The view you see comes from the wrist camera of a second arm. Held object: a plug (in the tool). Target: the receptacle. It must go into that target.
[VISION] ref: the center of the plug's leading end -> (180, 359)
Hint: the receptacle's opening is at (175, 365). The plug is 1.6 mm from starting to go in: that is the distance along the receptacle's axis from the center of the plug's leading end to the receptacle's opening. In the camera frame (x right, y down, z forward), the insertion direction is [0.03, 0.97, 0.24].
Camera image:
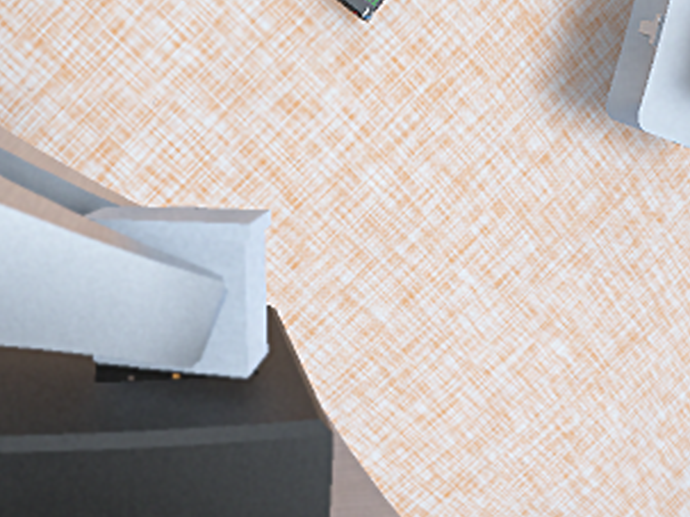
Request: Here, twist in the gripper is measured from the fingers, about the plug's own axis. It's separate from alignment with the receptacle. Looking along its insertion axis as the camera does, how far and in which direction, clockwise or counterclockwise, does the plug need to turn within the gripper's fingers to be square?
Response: It needs to turn 23.8° counterclockwise in the fingers.
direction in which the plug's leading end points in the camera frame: [0.04, 0.98, 0.19]
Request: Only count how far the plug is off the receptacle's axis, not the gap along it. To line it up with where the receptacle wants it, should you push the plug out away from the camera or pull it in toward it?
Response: Push out
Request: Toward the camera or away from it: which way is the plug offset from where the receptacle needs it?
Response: Toward
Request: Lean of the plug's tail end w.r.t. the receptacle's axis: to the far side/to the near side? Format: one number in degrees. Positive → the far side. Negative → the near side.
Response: 2.8
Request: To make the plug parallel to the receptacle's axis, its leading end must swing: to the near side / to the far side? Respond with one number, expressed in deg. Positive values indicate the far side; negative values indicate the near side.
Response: 2.8
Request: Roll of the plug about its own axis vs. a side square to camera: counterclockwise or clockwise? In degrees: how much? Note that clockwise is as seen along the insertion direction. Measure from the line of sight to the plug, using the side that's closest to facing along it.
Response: clockwise, 22.3°
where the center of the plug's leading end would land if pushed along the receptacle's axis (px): (181, 370)
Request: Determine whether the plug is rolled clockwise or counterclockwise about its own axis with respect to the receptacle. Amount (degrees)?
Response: clockwise, 24.0°
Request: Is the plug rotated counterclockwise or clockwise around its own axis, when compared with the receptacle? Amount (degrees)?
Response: clockwise, 24.0°
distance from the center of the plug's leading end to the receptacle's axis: 2 mm
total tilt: 2.8°
